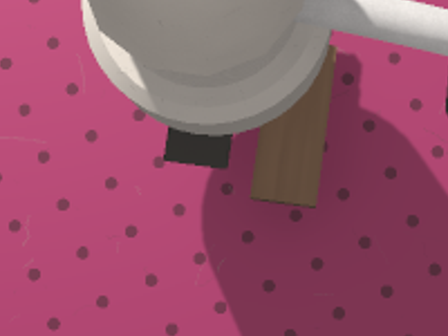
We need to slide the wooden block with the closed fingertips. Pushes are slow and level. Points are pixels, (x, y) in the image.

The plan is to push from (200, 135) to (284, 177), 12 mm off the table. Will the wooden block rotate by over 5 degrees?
Yes
